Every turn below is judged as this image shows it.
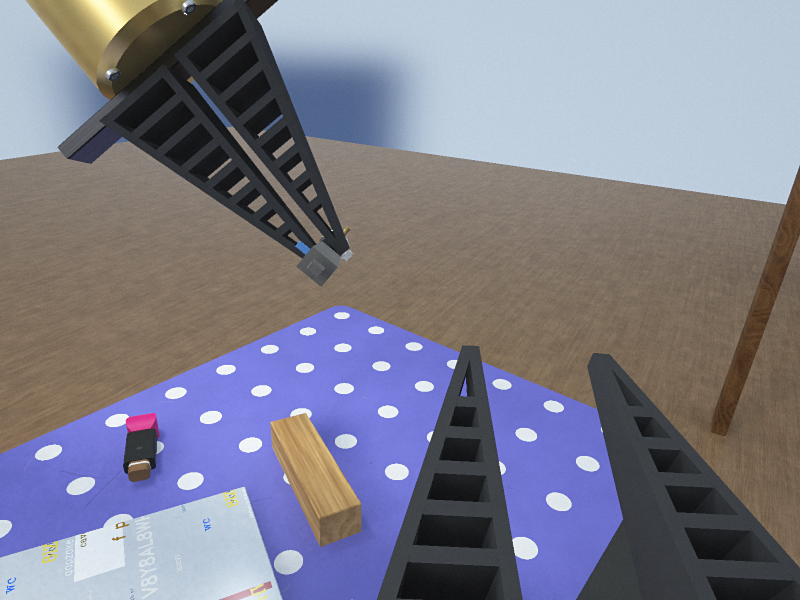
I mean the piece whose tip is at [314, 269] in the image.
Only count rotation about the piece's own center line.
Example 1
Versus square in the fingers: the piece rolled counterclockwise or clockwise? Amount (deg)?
counterclockwise, 11°
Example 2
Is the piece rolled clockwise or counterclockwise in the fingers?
counterclockwise
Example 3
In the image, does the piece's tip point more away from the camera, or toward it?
toward
